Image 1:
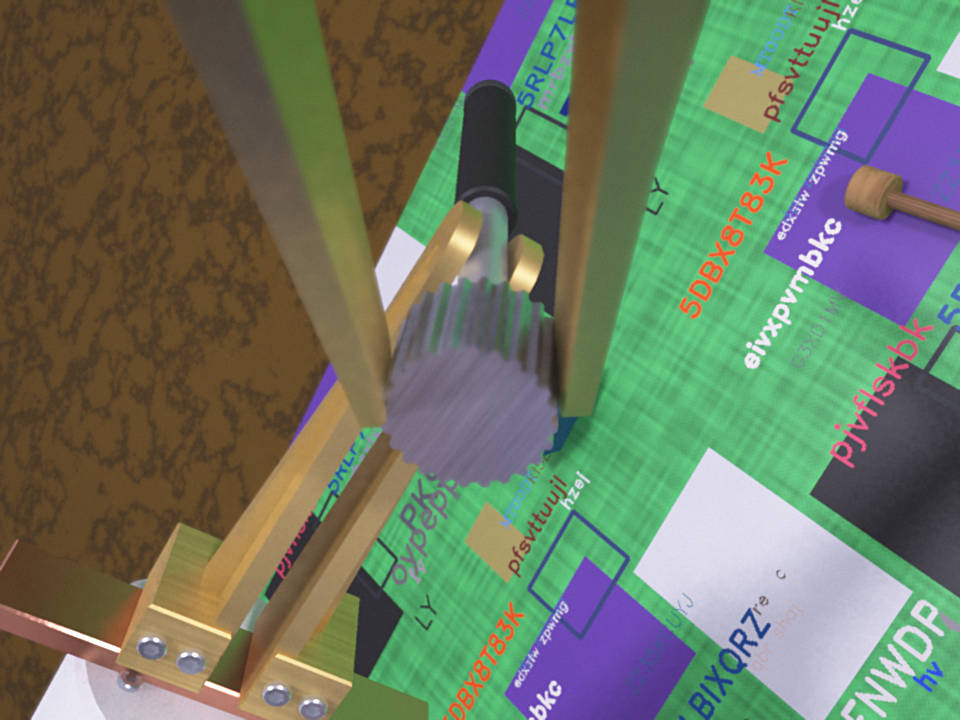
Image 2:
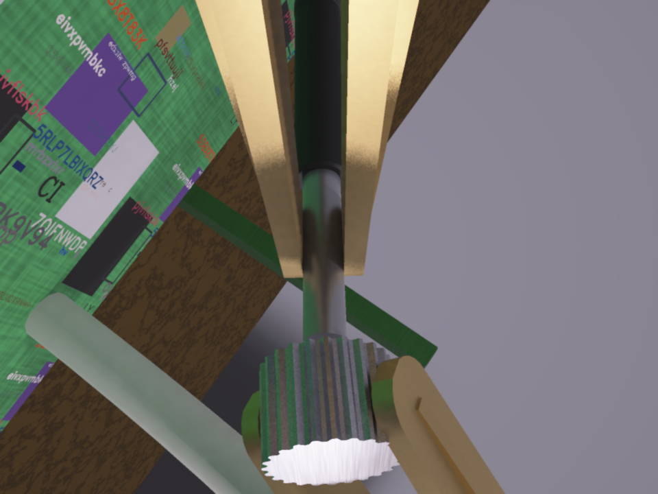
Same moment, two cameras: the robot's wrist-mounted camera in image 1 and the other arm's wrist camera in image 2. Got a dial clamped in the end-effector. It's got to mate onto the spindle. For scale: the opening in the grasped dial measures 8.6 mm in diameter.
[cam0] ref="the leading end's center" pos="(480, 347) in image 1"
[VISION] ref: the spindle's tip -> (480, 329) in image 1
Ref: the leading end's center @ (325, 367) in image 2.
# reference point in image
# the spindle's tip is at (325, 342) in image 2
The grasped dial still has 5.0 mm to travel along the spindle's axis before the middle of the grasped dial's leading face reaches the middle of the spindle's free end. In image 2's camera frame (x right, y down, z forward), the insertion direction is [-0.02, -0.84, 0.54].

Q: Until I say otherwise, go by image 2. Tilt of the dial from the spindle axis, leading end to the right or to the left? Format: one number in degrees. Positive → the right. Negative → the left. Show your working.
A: Leading end at (325, 367)
10 mm back along its center line: (329, 419)
If it were straight, that would be at (326, 420)
The difference has a component of 3.3 px to the right
At about 5.67 px/mm, that's 3.3 / 5.67 = 0.6 mm
Its back end leans asin(0.6 / 10) = 3° that way, so its leading end points to the left
Final answer: -3
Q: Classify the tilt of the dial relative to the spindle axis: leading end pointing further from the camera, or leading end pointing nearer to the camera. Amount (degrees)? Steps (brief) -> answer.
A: If it were straight, the dial would be seen about 67° from end-on
It's seen about 65° from end-on
Its back end leans 67 - 65 = 2° nearer to the camera, so its leading end points further from the camera
Final answer: further, 2 degrees
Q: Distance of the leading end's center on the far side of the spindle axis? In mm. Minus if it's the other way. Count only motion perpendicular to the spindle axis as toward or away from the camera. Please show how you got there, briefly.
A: Image 2: leading end at (325, 367), spindle at (325, 342)
Image 1: leading end at (480, 347), spindle at (480, 329)
Let g be the gap along the axis, d the offset away from image 2's camera, and s the offset to the right in image 2
s ≈ -0.1 mm
In image 2 it looks 4.6 mm out along the axis: 0.91 g + 0.42 d = 4.6
In image 1 it looks 2.7 mm out along the axis: 0.54 g - 0.73 d - 0.42 s = 2.7
Solving: g = 5.0 mm, d = 0.1 mm
Final answer: 0.1
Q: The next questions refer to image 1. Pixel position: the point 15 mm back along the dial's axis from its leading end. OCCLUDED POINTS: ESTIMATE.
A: (469, 407)
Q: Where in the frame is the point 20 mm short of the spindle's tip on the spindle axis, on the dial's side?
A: (476, 407)
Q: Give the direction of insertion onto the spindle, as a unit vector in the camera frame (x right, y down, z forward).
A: [0.02, -0.56, 0.82]
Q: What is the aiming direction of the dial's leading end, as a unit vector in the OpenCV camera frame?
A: [0.09, -0.57, 0.82]
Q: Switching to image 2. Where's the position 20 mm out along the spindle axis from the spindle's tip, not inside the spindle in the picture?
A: (327, 448)
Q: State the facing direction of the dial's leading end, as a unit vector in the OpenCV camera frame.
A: [-0.08, -0.81, 0.58]
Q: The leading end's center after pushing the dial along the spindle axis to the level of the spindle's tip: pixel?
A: (324, 342)
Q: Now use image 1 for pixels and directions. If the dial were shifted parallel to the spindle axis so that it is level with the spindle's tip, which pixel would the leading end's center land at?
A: (480, 329)
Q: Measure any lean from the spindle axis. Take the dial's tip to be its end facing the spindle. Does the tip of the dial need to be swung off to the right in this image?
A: No.
